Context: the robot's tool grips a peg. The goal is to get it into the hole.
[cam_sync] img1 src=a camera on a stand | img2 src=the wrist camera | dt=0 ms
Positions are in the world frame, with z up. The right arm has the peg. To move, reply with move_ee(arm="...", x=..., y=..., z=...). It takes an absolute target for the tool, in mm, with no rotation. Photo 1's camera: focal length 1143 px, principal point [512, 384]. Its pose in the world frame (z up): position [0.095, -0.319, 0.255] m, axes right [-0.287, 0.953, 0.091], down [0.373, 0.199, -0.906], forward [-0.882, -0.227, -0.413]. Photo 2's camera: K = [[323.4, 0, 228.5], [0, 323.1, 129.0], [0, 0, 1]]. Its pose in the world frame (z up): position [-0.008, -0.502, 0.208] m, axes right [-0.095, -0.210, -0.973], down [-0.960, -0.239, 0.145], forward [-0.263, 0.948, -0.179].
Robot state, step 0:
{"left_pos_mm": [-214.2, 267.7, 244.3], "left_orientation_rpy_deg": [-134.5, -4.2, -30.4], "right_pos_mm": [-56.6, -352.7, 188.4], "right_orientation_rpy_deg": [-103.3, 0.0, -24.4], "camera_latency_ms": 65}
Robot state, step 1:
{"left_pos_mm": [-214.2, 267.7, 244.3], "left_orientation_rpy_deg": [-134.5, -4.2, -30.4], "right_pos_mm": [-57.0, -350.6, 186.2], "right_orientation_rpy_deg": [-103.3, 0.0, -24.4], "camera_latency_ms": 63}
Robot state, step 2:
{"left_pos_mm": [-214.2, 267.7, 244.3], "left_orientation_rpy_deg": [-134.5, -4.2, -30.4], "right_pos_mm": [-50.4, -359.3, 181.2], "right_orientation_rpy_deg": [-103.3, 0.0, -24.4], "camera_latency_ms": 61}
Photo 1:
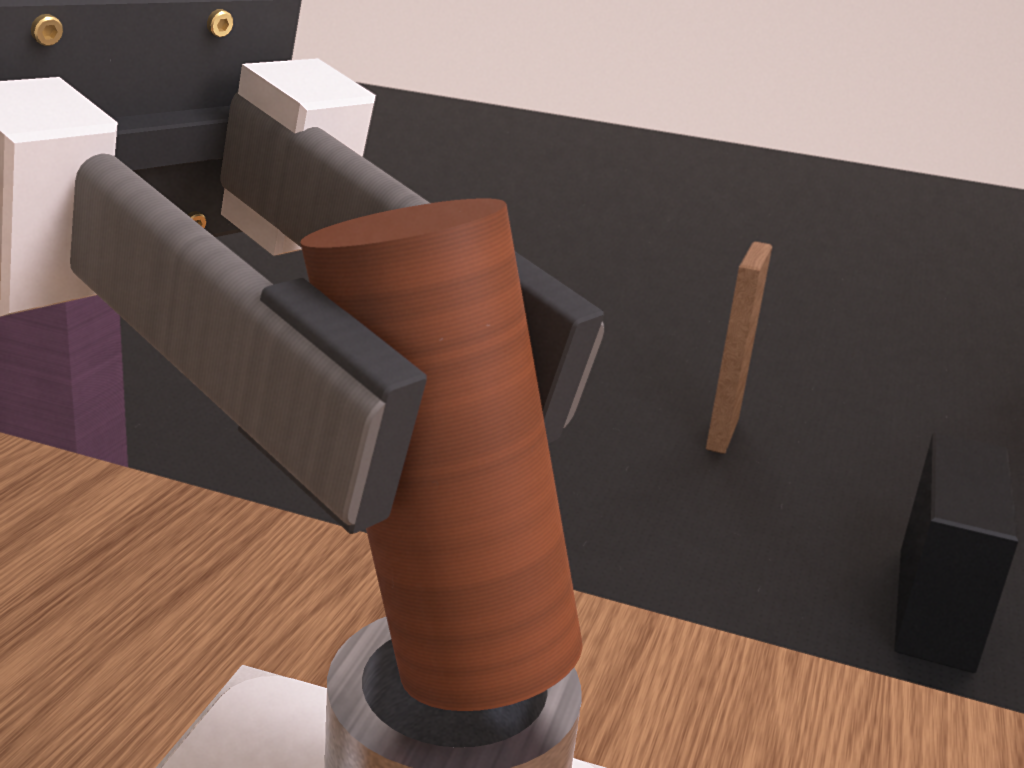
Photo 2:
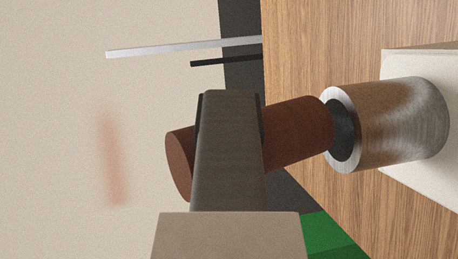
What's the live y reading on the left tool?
267.7 mm

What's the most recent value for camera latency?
61 ms
